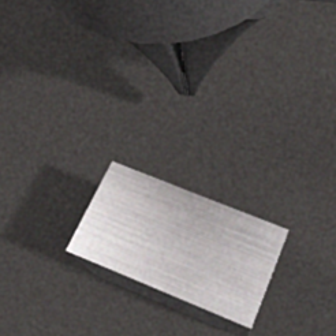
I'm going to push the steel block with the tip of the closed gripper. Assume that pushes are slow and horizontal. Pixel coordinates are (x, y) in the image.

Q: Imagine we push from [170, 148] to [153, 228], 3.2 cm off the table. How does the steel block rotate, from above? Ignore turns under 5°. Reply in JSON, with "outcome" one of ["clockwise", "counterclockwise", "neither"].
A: {"outcome": "counterclockwise"}
